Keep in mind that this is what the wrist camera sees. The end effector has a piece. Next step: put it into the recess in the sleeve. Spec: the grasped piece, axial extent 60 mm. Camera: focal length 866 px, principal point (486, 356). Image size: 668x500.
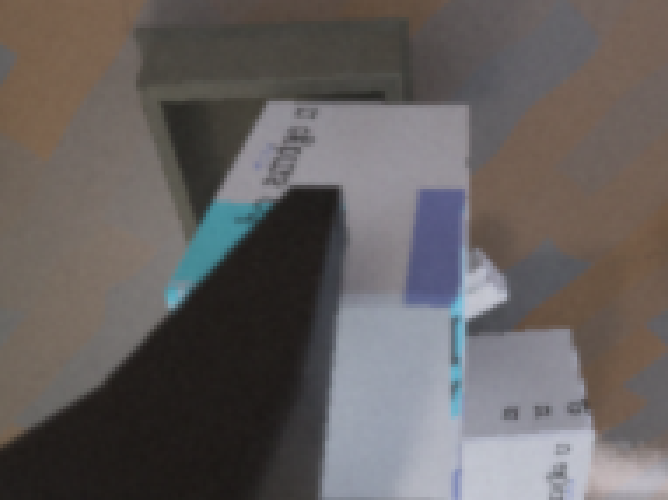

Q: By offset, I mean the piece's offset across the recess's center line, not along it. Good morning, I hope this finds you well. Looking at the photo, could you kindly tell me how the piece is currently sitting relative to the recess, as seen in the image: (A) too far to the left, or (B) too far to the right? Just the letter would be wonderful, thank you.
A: B

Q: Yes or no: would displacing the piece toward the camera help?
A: No

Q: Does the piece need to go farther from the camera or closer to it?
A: Farther from the camera, by 3.5 mm.

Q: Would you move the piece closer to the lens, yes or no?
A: No

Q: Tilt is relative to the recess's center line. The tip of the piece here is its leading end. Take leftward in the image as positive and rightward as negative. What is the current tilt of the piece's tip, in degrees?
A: -8°

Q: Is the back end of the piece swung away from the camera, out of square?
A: No

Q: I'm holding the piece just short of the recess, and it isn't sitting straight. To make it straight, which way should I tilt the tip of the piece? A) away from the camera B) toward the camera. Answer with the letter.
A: B

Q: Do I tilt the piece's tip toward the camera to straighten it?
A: Yes.
